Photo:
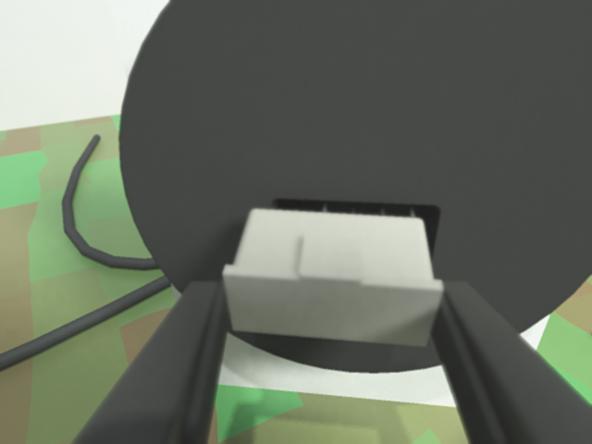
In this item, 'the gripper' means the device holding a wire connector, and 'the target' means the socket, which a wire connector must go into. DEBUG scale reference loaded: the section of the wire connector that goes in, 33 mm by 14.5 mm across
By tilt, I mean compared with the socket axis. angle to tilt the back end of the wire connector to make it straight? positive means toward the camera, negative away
+9°
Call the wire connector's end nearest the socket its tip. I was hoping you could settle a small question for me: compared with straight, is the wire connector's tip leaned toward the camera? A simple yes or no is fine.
Yes
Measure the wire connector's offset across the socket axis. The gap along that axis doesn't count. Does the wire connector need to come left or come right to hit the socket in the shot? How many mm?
Right, 4 mm
